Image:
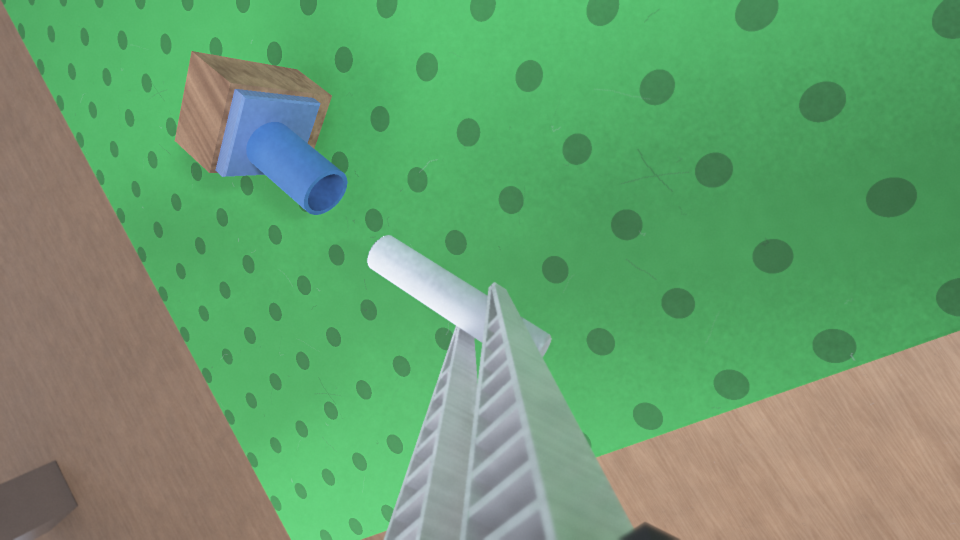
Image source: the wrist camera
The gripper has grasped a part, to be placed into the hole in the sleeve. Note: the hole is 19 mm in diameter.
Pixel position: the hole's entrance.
x=326, y=192
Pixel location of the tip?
x=380, y=251
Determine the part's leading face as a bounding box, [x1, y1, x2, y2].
[367, 236, 391, 266]
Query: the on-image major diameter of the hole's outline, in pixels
44
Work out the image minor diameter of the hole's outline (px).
27
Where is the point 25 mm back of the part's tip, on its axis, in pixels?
x=428, y=282
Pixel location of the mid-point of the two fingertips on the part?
x=480, y=306
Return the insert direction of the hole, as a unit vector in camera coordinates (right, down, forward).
[-0.75, -0.60, 0.29]
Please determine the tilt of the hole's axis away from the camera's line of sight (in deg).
54
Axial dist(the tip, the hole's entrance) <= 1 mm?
No
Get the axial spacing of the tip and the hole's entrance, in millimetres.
41.5
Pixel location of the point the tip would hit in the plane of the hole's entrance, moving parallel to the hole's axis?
x=312, y=192
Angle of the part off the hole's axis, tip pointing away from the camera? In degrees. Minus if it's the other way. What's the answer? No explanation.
4
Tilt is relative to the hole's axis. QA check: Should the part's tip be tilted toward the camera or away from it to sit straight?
The tip should be tilted 4° toward the camera.
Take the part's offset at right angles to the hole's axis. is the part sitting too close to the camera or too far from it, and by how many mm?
too close to the camera, 7.2 mm
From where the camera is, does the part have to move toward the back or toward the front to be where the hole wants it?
back
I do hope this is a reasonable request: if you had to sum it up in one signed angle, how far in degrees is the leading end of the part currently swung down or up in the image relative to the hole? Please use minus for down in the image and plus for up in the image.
-7°
